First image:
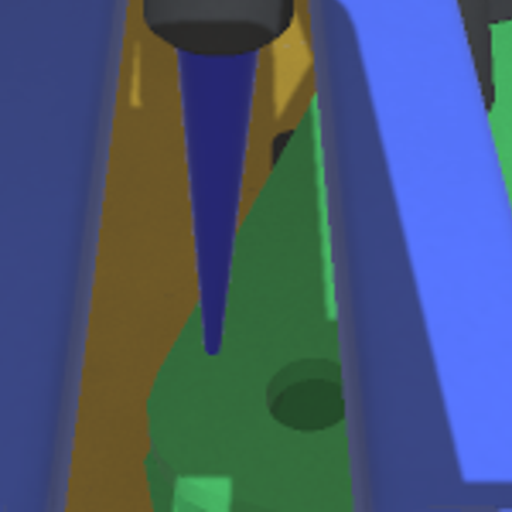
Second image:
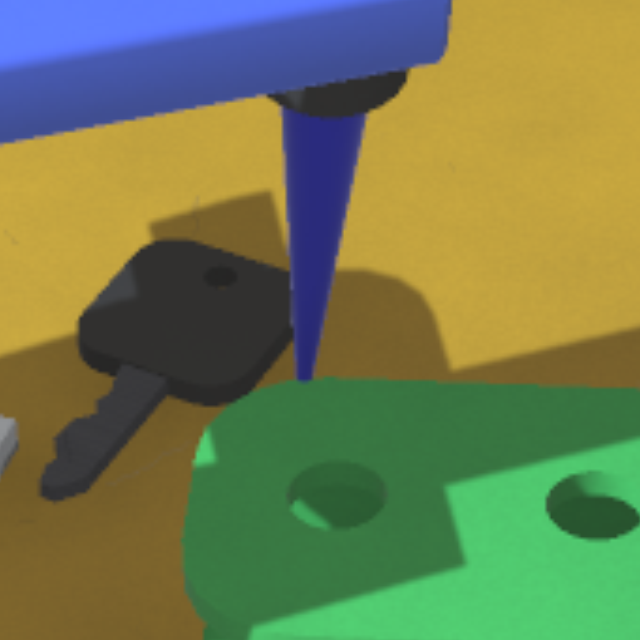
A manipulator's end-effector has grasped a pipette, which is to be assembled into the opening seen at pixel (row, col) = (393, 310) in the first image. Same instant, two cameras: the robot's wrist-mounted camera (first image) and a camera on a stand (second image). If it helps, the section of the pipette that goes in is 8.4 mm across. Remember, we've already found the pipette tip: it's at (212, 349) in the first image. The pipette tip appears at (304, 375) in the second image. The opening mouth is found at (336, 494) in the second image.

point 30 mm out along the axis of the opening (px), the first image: (281, 163)
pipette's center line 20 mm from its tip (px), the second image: (315, 226)
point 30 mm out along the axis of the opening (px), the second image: (329, 248)
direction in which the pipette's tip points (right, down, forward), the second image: [-0.05, 0.61, 0.79]
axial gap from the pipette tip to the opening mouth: 7.3 mm
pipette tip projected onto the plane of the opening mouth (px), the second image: (306, 431)
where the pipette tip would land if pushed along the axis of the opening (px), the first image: (220, 401)
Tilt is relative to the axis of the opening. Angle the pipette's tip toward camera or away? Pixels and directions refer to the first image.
away
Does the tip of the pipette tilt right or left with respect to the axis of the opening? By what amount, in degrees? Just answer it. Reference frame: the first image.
8 degrees left
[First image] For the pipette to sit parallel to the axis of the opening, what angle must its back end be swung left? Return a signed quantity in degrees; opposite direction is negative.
+8
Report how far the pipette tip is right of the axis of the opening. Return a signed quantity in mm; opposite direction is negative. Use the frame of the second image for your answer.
-2.7
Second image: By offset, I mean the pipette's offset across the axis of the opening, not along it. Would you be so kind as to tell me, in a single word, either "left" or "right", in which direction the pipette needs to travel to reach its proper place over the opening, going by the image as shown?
right
